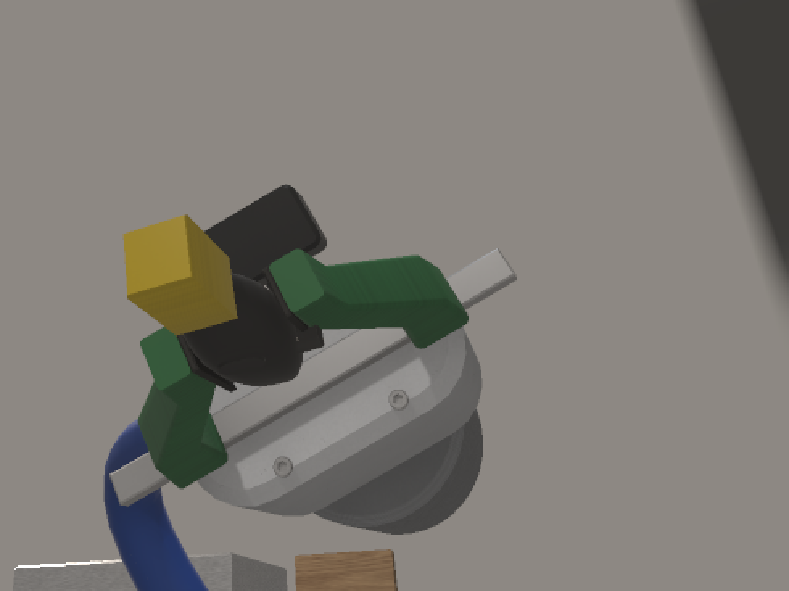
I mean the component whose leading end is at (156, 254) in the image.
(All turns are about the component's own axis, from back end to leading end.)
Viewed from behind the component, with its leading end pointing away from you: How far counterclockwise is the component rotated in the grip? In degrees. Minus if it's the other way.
16
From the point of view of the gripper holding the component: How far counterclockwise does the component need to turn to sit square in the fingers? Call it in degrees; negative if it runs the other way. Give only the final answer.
-16
